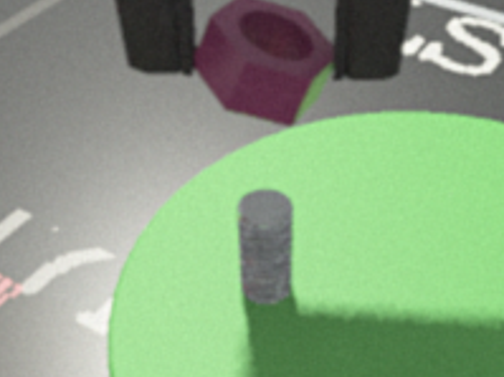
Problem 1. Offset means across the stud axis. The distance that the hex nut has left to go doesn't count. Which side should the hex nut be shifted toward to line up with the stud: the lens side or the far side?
the far side
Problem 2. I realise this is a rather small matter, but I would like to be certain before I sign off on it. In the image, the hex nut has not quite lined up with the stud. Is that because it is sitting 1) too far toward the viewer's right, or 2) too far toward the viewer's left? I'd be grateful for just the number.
2
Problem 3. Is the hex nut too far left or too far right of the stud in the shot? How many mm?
Left, 1.0 mm
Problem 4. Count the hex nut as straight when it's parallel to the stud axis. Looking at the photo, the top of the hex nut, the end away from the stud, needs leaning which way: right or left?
left
